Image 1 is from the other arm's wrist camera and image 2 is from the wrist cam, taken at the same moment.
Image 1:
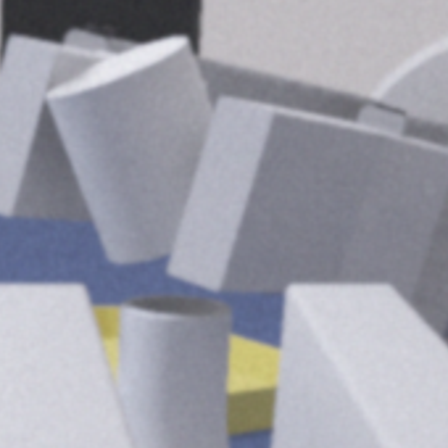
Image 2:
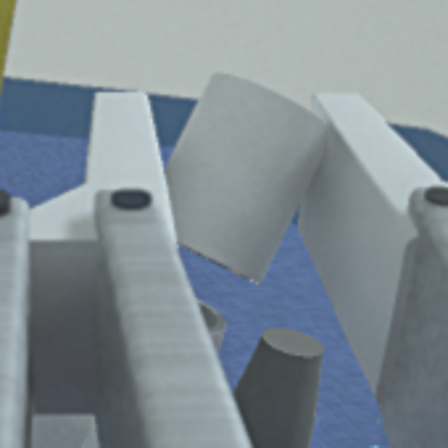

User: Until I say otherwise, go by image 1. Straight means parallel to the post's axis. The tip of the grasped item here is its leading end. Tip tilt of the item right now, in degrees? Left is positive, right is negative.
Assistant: -22°
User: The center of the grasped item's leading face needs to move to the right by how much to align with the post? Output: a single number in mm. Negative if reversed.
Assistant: 0
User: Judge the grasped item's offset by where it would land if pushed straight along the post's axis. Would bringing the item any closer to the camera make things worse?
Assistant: No
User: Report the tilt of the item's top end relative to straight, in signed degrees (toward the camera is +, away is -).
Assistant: +5°
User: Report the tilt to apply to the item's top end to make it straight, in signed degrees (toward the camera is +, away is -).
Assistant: -5°
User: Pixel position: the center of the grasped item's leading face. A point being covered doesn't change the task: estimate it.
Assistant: [177, 234]
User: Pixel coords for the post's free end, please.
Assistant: [176, 305]
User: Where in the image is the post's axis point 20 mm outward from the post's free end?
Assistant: [183, 161]
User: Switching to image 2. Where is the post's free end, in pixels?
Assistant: [177, 311]
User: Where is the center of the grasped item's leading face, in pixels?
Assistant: [198, 254]
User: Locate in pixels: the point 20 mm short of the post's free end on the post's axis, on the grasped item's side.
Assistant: [207, 186]
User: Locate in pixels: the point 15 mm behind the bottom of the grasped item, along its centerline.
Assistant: [243, 163]
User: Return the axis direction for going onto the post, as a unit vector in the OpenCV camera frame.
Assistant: [-0.18, 0.95, 0.24]
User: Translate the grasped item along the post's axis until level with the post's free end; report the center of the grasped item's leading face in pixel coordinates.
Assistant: [183, 315]
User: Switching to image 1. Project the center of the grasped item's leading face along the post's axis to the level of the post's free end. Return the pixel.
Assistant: [174, 303]
